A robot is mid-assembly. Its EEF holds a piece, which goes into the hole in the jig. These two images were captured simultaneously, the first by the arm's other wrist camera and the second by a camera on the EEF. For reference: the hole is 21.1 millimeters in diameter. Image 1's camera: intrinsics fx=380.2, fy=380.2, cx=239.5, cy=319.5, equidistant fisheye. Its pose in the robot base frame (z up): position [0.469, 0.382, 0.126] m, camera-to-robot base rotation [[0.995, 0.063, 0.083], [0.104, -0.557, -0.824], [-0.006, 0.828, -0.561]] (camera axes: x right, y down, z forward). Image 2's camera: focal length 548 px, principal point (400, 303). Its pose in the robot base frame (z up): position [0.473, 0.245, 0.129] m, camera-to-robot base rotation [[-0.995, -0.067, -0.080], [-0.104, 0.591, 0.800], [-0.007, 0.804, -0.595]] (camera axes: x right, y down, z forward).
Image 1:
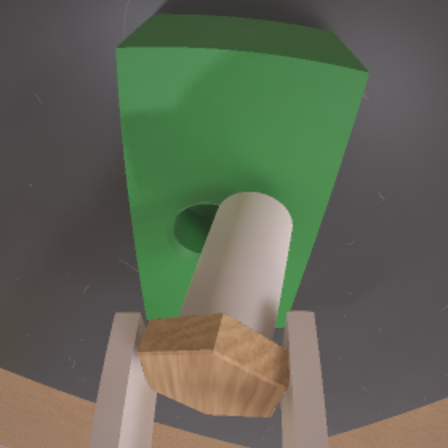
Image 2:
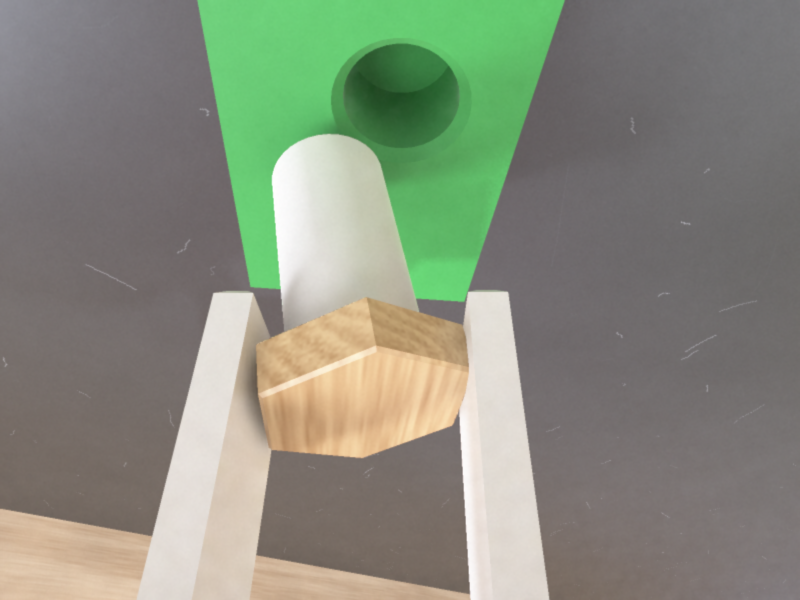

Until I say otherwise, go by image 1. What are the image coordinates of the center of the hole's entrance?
(207, 235)

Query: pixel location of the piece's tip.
(255, 217)

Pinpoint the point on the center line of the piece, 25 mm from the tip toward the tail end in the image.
(236, 288)

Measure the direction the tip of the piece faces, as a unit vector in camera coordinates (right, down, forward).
[0.20, -0.81, 0.54]

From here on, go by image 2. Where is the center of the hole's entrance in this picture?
(401, 106)

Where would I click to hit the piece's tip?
(327, 173)

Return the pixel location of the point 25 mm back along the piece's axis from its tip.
(344, 272)

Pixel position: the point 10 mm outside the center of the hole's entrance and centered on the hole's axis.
(401, 141)

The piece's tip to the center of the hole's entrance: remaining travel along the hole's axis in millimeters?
5.0 mm

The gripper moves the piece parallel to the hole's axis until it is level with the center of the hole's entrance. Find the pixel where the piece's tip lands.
(329, 157)

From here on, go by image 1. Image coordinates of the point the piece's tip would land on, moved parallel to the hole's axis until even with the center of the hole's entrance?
(255, 206)

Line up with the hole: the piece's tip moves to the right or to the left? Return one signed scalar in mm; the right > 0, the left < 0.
-13.5

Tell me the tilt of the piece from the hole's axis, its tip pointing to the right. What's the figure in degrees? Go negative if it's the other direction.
11

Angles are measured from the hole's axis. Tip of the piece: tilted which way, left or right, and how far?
11° to the right

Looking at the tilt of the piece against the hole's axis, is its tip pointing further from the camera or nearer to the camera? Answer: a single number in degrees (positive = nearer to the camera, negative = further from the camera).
1

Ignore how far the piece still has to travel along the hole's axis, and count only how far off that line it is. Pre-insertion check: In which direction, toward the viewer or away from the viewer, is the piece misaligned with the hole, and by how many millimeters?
Toward the viewer, 11.8 mm

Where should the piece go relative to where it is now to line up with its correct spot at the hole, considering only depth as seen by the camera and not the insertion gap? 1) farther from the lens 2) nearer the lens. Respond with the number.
1

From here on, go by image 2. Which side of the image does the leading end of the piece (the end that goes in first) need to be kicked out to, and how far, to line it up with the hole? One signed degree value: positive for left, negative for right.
-11°

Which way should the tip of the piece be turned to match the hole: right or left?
Right
